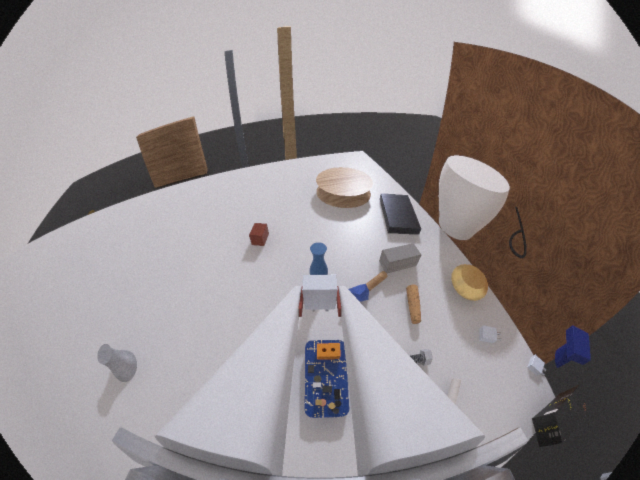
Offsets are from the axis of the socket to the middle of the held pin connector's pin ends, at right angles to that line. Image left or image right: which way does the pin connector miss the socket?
Image left

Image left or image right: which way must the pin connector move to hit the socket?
Image right

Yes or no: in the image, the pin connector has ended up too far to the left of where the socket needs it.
Yes

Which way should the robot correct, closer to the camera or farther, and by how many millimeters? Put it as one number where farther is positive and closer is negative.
+2.0 mm
